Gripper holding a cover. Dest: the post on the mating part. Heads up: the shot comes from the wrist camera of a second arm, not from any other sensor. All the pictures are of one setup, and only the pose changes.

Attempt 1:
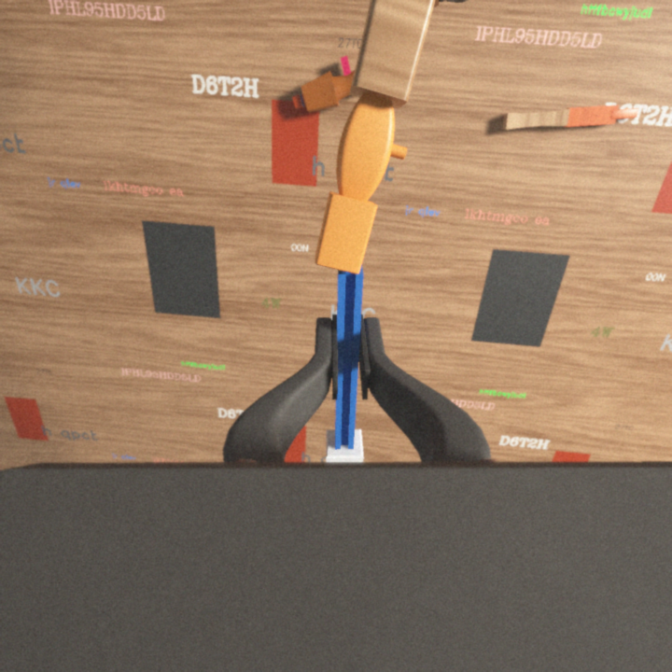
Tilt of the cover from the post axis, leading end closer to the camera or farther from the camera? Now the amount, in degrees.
12 degrees closer

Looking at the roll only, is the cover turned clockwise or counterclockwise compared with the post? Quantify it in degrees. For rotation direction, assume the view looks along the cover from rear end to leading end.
1 degree counterclockwise

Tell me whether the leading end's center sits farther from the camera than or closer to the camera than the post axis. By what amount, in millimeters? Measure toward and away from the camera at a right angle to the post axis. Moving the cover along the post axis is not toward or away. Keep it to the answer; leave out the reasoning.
2.6 mm closer
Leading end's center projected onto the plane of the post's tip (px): (336, 272)

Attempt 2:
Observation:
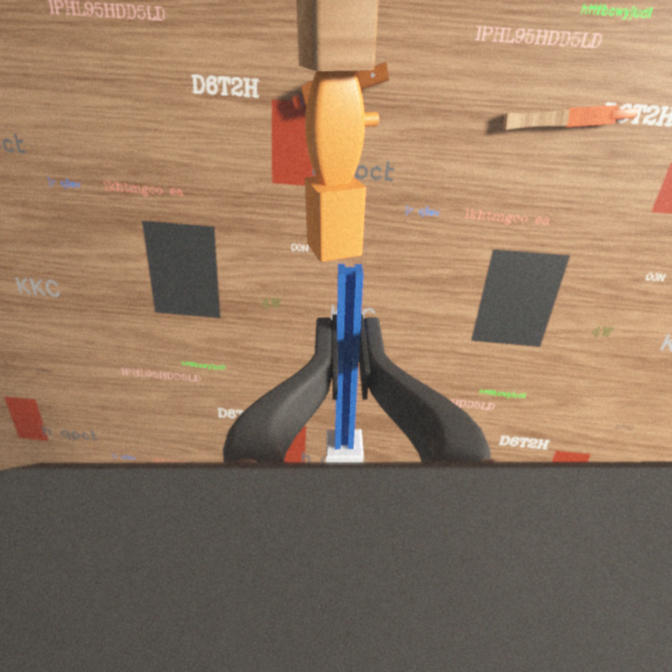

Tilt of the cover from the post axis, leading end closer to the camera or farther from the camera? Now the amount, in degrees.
4 degrees farther

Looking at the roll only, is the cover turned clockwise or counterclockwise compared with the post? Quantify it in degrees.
20 degrees counterclockwise

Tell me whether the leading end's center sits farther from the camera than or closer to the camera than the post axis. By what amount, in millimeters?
1.8 mm closer
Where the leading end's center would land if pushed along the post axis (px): (333, 271)

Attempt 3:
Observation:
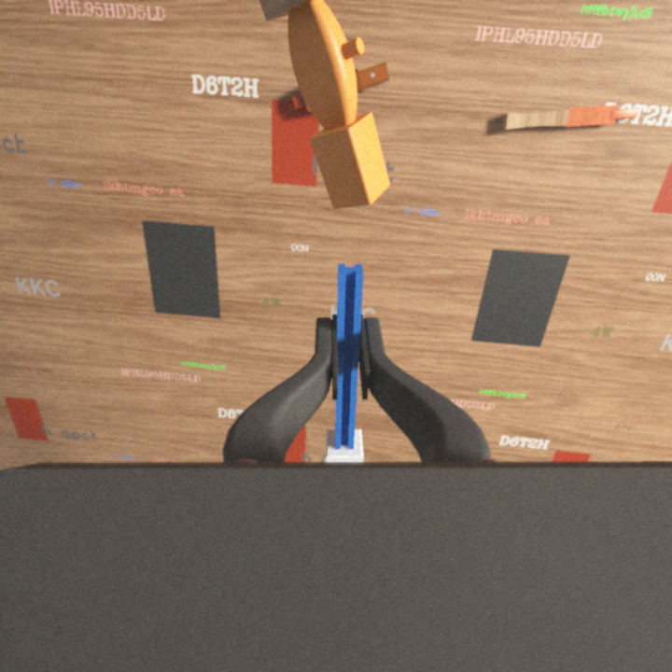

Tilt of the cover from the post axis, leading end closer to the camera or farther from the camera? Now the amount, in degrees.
4 degrees farther

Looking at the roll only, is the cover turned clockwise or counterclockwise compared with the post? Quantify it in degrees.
32 degrees clockwise

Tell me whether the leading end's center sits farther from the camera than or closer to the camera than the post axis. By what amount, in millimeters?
2.6 mm farther
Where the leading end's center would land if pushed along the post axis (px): (358, 265)

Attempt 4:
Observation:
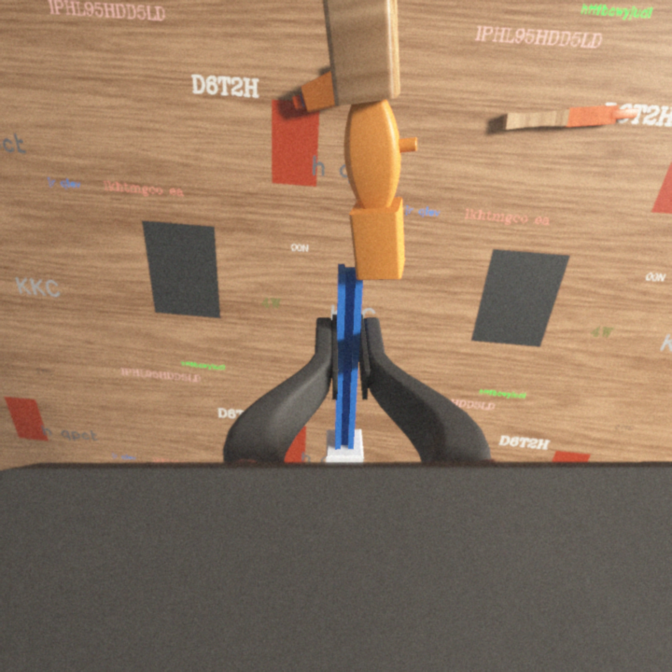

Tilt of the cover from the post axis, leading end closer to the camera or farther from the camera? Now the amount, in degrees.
1 degree farther

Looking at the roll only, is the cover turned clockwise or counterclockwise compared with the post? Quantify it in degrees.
13 degrees clockwise

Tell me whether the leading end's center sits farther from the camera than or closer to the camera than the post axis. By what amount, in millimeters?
2.2 mm closer
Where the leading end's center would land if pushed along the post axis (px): (380, 274)

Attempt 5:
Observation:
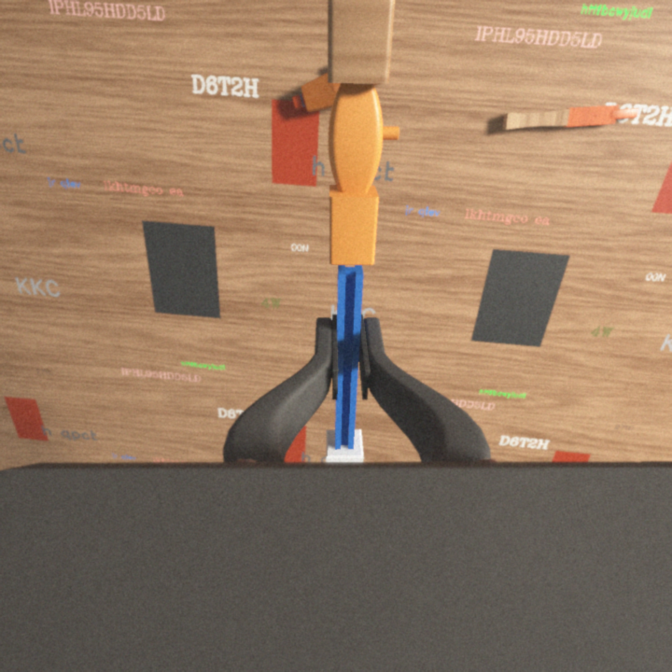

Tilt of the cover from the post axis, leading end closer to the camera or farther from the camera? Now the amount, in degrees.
0 degrees

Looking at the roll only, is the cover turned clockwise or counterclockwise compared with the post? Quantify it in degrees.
0 degrees

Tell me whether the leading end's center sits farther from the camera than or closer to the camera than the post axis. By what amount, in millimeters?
0.0 mm
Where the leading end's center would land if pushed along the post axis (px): (350, 268)

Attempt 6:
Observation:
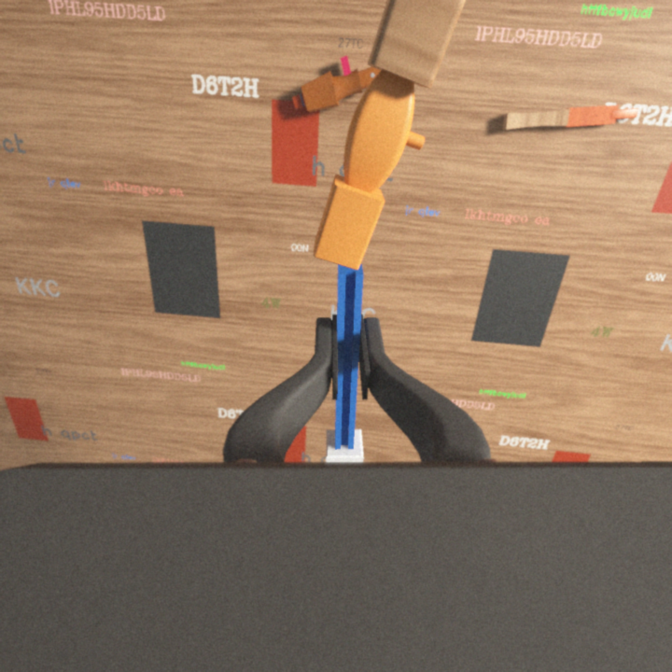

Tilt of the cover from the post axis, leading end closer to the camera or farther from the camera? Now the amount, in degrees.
1 degree closer

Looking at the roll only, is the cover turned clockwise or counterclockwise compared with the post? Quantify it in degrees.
1 degree clockwise

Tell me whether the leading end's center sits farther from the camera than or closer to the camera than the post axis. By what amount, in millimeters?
6.2 mm closer
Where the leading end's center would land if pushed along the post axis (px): (335, 279)
